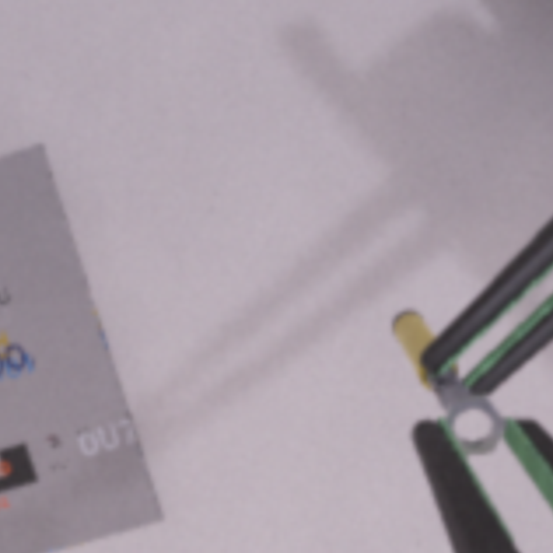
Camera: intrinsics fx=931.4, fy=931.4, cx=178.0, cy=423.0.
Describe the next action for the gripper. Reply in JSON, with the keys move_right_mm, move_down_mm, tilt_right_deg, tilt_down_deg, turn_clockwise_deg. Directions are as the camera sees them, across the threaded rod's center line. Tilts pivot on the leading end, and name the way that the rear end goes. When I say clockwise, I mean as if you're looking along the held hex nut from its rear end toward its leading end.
{"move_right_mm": -0.9, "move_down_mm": -0.8, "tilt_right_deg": 9, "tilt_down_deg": 5, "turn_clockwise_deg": 0}
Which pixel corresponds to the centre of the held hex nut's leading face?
(472, 422)
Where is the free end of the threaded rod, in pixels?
(456, 400)
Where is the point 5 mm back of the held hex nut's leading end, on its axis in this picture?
(473, 427)
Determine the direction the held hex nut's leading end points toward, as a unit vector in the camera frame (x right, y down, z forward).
[0.28, -0.17, 0.94]
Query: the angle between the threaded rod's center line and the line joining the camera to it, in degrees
17°
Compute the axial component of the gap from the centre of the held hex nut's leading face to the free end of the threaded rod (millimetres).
13 mm
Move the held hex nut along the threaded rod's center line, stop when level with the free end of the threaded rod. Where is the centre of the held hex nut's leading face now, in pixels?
(461, 405)
